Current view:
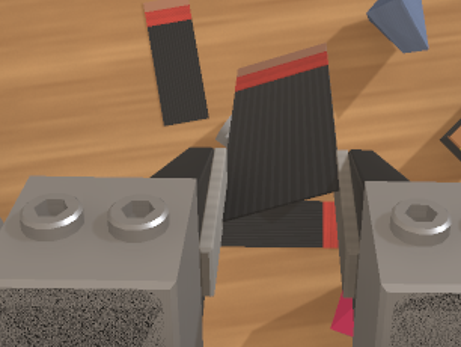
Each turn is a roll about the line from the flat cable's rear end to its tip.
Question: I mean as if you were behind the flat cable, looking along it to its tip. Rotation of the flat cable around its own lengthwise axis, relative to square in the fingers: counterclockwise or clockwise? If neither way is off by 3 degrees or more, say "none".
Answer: counterclockwise
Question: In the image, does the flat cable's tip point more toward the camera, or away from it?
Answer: away
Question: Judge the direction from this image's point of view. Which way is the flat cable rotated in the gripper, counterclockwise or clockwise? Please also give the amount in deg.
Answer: 19 degrees counterclockwise
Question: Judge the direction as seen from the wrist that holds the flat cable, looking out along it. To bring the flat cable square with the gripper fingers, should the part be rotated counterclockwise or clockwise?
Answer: clockwise
